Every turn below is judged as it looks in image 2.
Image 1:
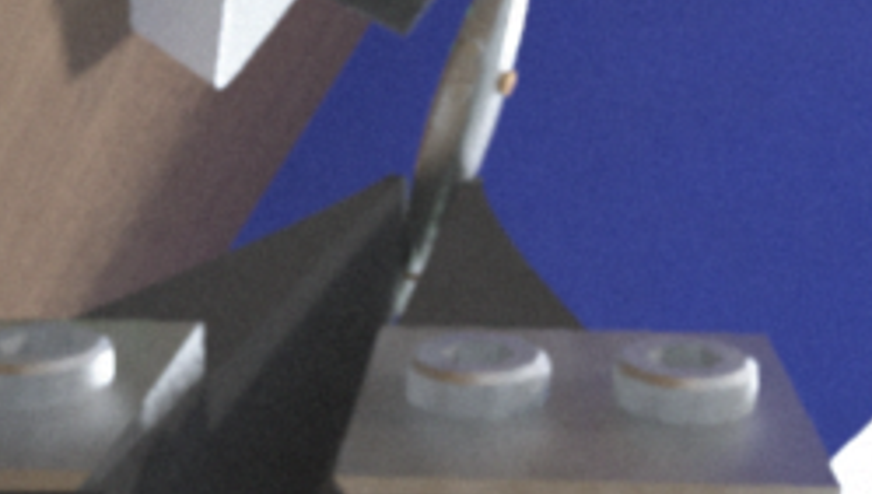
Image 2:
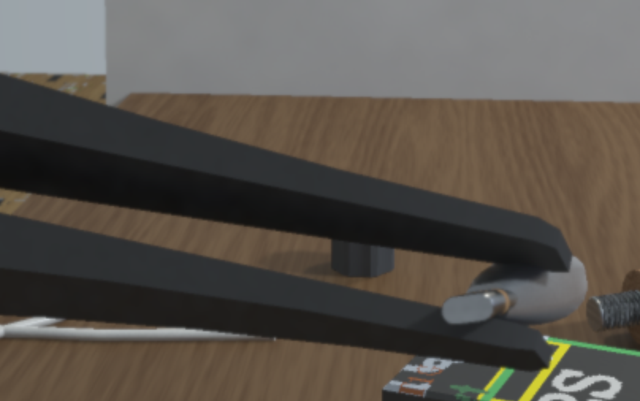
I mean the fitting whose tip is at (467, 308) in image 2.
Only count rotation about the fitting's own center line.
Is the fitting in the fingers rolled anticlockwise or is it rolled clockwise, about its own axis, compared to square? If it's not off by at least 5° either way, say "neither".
anticlockwise
